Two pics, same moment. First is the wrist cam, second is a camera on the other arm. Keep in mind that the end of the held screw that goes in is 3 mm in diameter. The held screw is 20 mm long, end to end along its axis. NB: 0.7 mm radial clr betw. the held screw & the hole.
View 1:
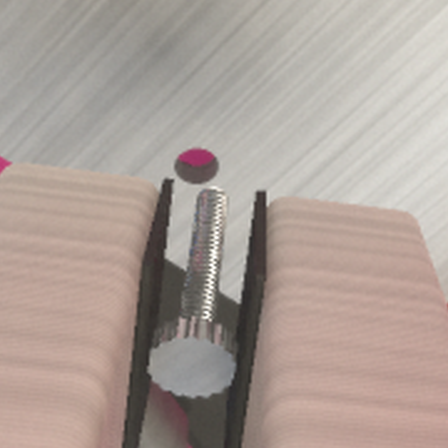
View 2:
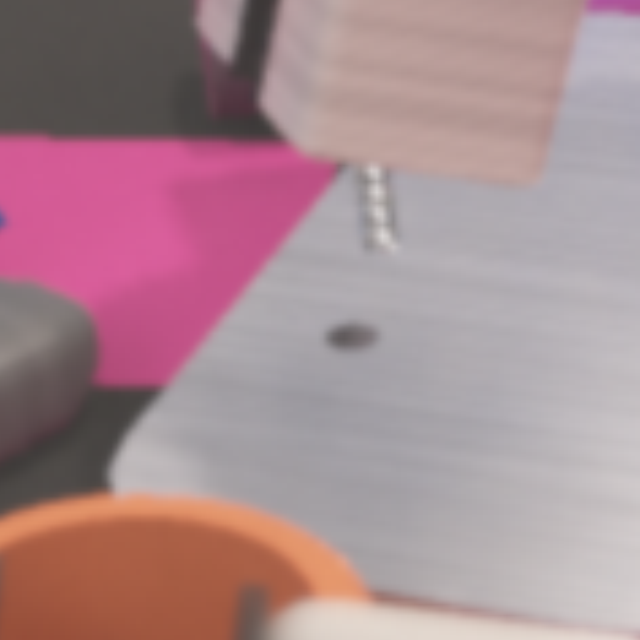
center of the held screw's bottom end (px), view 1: [213, 198]
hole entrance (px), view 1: [196, 166]
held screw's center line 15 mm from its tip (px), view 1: [197, 316]
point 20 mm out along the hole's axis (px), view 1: [202, 304]
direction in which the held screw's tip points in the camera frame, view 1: [0.02, -0.63, 0.77]
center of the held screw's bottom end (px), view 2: [381, 246]
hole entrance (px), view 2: [351, 336]
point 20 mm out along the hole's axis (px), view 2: [342, 108]
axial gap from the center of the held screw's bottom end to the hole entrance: 8.2 mm
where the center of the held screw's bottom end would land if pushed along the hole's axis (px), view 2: [384, 338]
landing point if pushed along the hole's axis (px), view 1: [209, 147]

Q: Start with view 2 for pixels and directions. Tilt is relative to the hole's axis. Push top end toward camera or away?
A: toward

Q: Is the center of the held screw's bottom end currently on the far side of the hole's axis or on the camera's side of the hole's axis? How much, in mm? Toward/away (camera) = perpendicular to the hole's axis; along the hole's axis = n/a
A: camera's side, 0.4 mm

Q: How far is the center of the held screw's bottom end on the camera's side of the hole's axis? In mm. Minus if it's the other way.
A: 0.4

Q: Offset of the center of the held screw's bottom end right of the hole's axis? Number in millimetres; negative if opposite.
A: 2.6

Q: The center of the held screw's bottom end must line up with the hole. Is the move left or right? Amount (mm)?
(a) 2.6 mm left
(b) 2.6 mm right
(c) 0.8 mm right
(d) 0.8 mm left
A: a

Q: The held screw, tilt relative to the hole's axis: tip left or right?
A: right

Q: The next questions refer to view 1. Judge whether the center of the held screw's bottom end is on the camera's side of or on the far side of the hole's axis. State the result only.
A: camera's side

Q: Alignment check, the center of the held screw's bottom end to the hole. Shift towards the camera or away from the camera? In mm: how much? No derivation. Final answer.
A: away, 2.3 mm

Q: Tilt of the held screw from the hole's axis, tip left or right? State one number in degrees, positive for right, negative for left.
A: 7

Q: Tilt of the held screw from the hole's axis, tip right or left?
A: right

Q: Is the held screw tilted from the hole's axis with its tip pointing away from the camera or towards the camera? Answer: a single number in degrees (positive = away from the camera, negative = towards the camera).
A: -3
